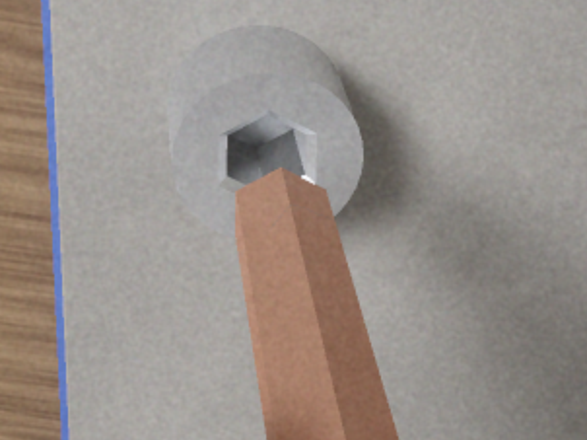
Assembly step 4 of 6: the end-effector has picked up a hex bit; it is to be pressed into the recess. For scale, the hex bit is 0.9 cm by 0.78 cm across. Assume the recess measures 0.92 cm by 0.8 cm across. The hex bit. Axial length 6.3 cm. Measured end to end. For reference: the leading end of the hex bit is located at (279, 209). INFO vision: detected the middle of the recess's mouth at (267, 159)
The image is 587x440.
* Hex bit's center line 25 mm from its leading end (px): (322, 404)
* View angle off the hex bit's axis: 32°
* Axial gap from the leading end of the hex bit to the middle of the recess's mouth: 17.2 mm
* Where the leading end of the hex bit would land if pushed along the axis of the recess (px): (259, 117)
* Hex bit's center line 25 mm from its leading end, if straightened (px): (322, 404)
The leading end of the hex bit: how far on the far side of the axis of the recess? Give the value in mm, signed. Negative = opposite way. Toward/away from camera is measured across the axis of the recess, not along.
-4.9
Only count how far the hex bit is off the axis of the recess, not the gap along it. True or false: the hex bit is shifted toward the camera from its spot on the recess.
True
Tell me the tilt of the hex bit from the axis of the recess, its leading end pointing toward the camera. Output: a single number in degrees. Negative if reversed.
0
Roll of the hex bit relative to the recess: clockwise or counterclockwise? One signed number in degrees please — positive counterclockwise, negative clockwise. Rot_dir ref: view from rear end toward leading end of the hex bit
0
